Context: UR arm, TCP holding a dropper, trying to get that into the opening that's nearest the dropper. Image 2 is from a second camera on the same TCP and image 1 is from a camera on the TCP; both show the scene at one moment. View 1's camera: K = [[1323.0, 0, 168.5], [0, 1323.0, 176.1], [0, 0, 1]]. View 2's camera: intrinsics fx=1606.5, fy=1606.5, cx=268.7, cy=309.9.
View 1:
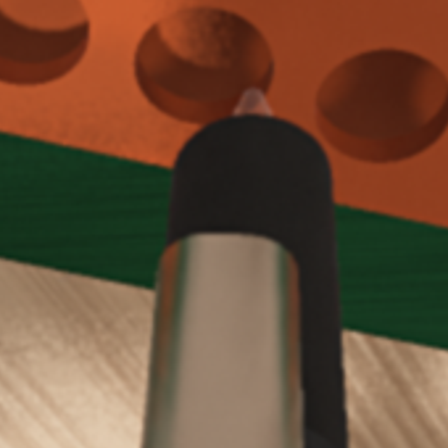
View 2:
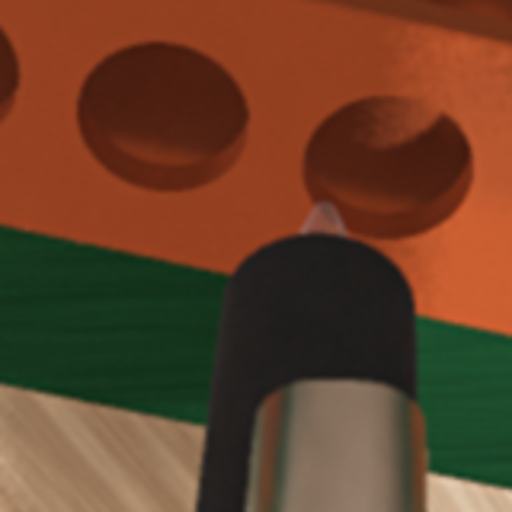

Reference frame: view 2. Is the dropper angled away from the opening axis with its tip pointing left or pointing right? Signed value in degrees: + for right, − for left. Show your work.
Tip at (324, 210)
20 mm back along its center line: (318, 329)
If it were straight, that would be at (318, 329)
The difference has a component of 0.0 px left
At about 10.59 px/mm, that's 0.0 / 10.59 = 0.0 mm
Its rear end leans asin(0.0 / 20) = 0° that way
=> 0

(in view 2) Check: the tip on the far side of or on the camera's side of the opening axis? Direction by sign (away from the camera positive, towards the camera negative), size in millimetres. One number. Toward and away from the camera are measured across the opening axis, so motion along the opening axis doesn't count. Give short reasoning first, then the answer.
View 2: tip at (324, 210), opening at (387, 169)
View 1: tip at (253, 95), opening at (203, 67)
Let g be the gap along the axis, d the offset away from view 2's camera, and s the offset to the right in view 2
s ≈ -6.5 mm
In view 2 it looks 4.2 mm out along the axis: 0.54 g + 0.84 d + 0.03 s = 4.2
In view 1 it looks 3.1 mm out along the axis: 0.55 g - 0.84 d + 0.04 s = 3.1
Solving: g = 7.1 mm, d = 0.7 mm
=> 0.7
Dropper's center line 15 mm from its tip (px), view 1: (252, 167)
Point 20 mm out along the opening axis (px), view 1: (197, 159)
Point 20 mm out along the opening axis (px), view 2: (387, 281)
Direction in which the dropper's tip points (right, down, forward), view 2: [0.06, -0.61, 0.79]
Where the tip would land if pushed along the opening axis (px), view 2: (326, 173)
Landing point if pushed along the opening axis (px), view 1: (253, 64)

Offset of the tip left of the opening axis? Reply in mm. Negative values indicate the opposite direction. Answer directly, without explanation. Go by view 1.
-6.5

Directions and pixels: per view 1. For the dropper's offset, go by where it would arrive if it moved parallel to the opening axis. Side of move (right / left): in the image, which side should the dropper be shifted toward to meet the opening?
Left

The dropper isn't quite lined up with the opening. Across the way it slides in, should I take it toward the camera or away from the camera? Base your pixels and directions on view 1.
away
